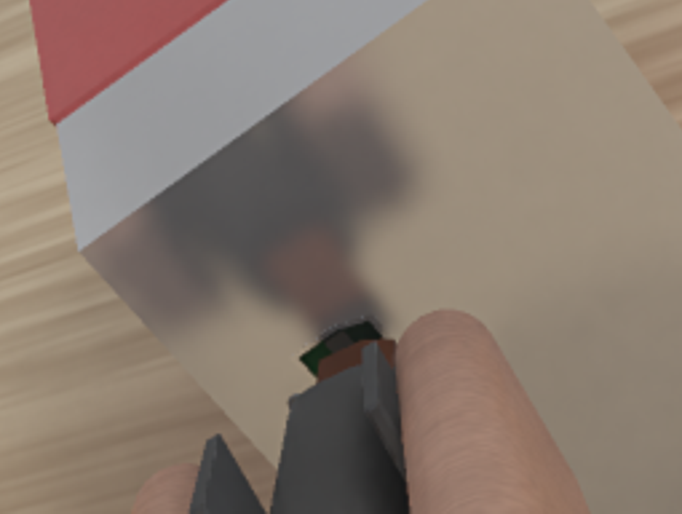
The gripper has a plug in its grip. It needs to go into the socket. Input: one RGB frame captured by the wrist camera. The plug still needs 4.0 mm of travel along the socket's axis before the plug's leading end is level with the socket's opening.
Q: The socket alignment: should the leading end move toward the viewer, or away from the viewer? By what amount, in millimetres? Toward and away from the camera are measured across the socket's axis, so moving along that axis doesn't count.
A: 0.4 mm away
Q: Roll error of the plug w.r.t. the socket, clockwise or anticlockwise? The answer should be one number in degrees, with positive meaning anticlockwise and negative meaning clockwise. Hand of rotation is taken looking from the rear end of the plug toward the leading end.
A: -6
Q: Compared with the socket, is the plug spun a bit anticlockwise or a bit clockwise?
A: clockwise
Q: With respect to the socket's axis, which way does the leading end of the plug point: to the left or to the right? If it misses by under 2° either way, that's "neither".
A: right
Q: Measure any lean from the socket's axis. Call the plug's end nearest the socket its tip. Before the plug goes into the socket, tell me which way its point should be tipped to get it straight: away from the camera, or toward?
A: Toward
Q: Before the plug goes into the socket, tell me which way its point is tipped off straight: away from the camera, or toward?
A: Away
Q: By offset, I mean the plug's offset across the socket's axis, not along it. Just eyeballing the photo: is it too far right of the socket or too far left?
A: It's too far right.
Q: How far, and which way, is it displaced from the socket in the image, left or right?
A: 1.3 mm right
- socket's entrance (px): (353, 362)
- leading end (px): (374, 377)
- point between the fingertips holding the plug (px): (358, 506)
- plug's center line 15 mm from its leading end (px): (365, 455)
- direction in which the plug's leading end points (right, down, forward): [0.06, -0.22, 0.97]
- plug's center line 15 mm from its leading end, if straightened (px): (411, 474)
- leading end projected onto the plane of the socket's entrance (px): (365, 354)
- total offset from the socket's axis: 1.4 mm
